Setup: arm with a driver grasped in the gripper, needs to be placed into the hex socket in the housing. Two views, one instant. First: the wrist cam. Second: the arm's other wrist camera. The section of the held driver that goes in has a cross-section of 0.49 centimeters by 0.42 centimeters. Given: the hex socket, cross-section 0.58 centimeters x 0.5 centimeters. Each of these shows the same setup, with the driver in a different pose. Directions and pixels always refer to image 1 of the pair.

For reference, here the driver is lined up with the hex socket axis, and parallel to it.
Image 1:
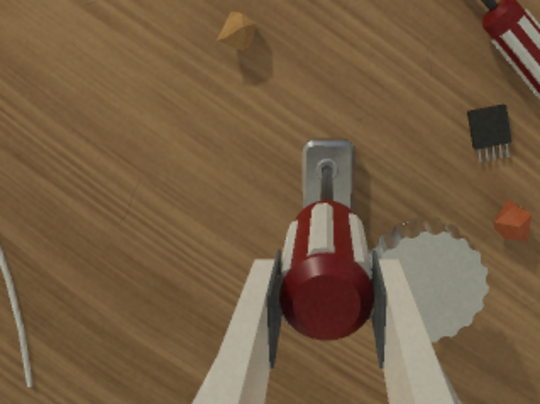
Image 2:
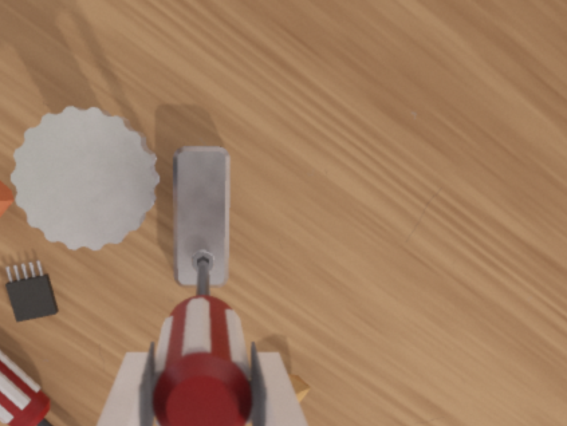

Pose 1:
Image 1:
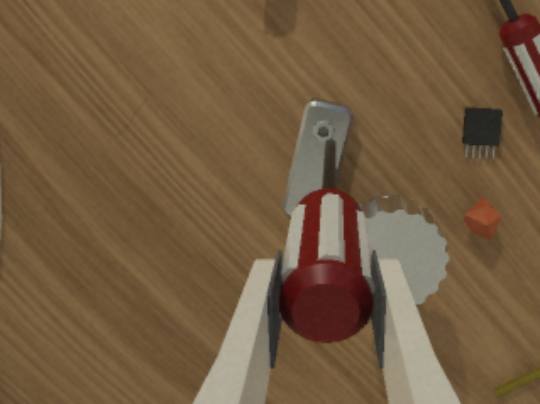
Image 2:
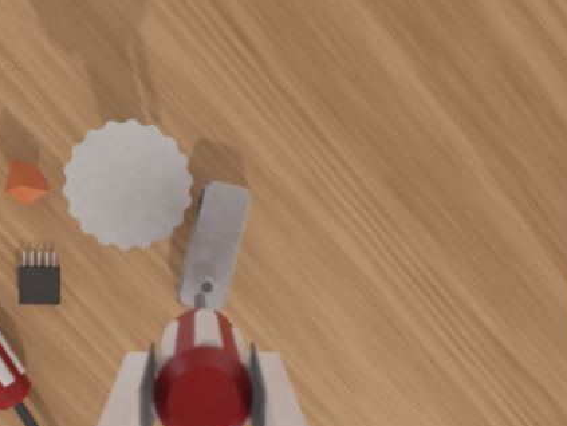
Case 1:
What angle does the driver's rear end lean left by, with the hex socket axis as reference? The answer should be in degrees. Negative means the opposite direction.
0

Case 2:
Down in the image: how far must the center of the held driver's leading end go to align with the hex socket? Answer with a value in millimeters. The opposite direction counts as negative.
0

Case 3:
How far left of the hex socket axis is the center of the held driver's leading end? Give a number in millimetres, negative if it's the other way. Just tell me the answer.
-4

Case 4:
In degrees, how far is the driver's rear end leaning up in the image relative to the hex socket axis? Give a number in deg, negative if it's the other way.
-2

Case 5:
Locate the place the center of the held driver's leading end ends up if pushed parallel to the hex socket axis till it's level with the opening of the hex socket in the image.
[331, 131]

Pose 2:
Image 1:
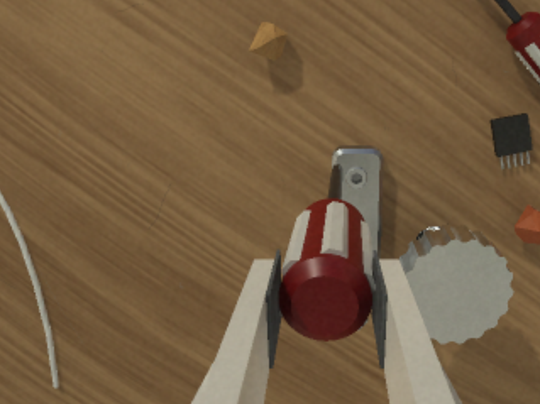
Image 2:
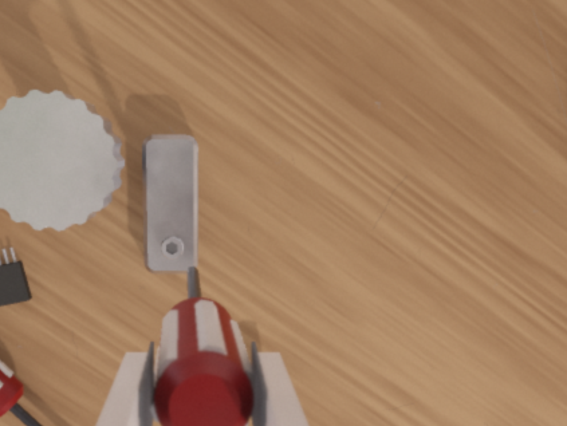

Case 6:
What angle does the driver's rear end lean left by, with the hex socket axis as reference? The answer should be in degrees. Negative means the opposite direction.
2

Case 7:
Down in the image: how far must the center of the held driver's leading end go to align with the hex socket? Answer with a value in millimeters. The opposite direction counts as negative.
7

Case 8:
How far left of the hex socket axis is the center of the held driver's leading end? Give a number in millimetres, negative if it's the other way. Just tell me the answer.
9

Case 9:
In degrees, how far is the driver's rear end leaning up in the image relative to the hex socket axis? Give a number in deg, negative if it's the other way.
0

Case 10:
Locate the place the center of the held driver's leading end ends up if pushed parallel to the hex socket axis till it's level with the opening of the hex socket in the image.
[336, 162]

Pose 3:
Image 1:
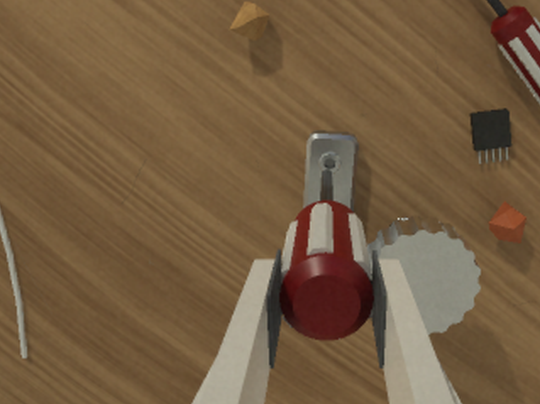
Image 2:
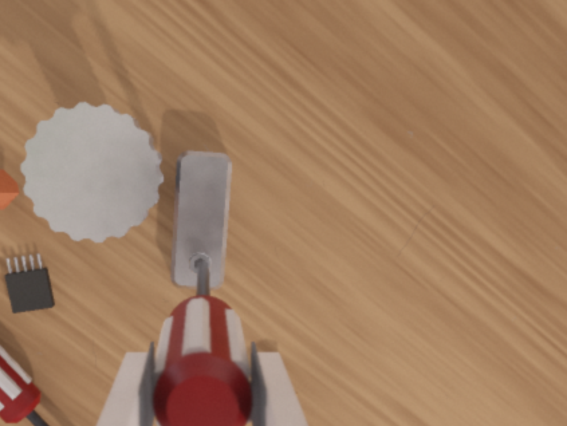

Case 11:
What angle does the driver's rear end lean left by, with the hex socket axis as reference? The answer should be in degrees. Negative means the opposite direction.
0

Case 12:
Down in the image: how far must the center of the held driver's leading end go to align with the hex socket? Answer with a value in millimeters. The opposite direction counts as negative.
-2

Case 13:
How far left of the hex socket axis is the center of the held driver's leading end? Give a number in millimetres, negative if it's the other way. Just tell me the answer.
1

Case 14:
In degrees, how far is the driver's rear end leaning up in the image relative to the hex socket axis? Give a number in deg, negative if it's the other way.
2

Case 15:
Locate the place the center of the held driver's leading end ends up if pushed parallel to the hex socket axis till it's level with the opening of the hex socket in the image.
[327, 167]
